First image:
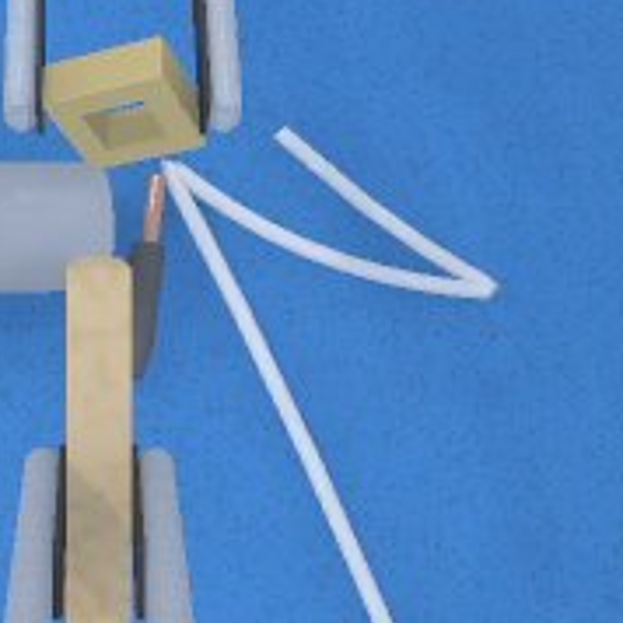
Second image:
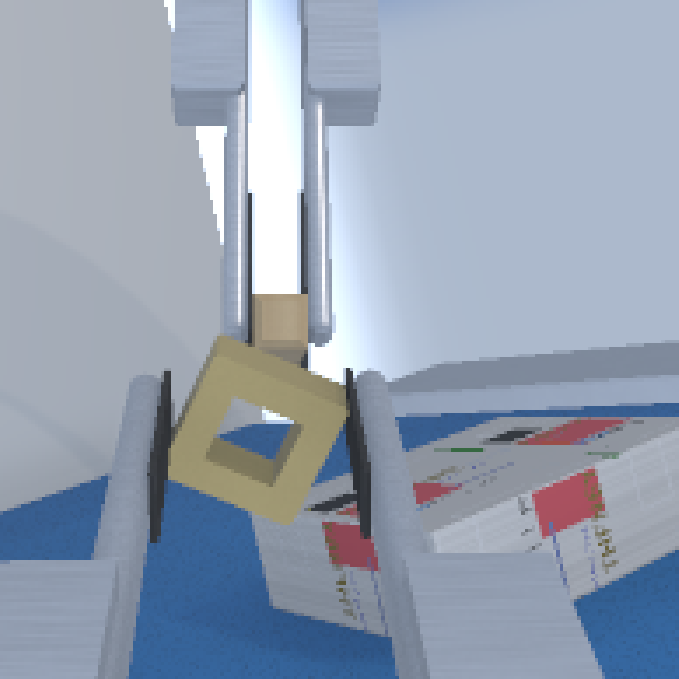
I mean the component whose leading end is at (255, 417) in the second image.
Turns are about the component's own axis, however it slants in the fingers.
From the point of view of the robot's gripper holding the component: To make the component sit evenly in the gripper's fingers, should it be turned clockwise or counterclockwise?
counterclockwise

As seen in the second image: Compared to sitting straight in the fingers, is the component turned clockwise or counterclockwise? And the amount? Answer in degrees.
clockwise, 25 deg

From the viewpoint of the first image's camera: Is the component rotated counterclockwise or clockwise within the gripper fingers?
counterclockwise

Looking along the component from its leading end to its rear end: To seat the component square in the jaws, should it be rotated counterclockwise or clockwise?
clockwise
